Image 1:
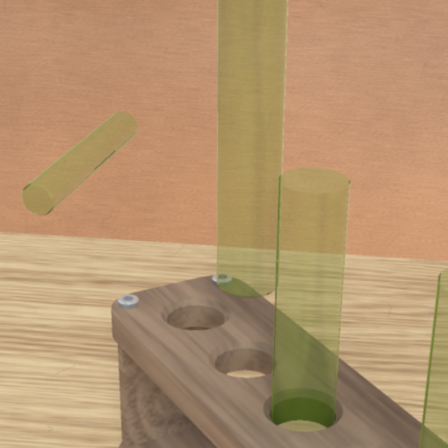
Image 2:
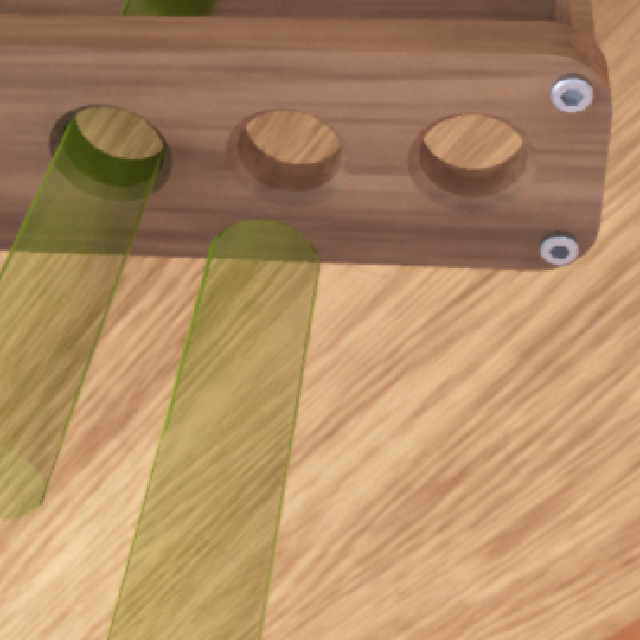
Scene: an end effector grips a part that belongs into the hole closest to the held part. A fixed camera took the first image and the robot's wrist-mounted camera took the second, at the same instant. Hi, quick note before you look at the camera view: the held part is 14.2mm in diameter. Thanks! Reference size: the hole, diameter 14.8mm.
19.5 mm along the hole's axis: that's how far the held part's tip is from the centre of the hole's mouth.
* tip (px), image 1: [247, 285]
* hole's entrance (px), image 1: [245, 358]
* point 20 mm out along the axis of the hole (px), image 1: [247, 283]
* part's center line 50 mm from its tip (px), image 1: [251, 71]
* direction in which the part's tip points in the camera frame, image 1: [-0.05, 0.87, 0.49]
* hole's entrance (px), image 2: [288, 159]
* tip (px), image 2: [265, 256]
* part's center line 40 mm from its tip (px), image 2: [206, 538]
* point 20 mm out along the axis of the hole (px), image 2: [266, 260]
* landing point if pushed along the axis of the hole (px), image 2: [286, 158]
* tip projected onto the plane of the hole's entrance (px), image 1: [246, 358]
